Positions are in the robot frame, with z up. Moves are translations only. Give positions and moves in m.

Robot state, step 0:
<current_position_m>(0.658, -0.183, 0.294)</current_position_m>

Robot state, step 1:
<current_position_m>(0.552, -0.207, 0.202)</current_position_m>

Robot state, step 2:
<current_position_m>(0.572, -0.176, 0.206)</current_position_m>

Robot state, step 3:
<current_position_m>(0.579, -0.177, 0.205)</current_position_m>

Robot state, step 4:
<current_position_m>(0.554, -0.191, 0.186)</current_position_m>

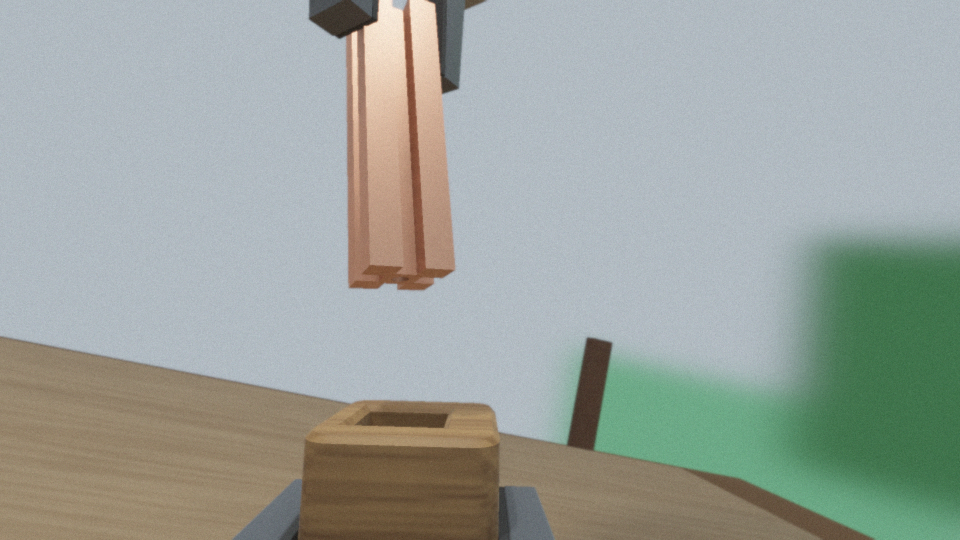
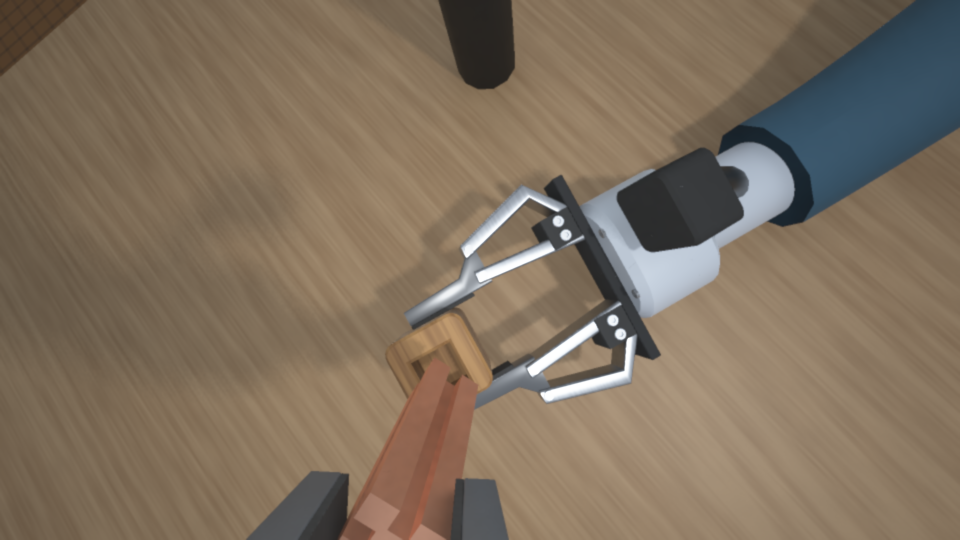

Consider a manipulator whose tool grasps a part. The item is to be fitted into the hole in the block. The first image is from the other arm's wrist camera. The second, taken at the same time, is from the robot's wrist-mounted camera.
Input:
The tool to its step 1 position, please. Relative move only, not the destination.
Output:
(-0.002, -0.016, 0.016)
